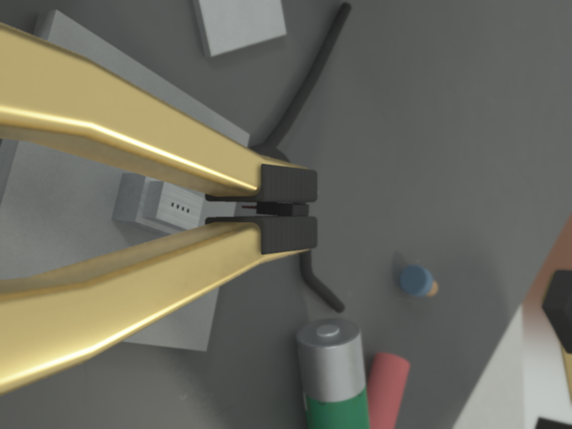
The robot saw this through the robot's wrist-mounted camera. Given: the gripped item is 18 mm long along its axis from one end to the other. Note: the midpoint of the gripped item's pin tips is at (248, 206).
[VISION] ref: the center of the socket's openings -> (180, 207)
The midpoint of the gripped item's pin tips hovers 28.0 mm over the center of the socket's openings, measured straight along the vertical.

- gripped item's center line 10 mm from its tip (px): (277, 208)
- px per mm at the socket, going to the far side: 2.1
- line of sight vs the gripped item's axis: 60.1°
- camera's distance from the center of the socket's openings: 19.9 cm
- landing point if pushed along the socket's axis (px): (181, 204)
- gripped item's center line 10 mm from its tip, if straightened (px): (275, 207)

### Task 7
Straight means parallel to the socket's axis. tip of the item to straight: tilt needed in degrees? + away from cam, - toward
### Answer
+7.0°

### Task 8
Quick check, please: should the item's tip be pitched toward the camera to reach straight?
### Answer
No

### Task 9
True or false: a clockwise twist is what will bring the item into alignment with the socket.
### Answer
True

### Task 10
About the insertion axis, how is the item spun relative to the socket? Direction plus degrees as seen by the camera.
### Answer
CCW 15.3°

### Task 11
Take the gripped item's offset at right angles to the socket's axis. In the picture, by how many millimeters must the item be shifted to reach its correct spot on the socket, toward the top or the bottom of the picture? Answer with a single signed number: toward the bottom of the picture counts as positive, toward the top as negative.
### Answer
+1 mm
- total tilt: 7.1°
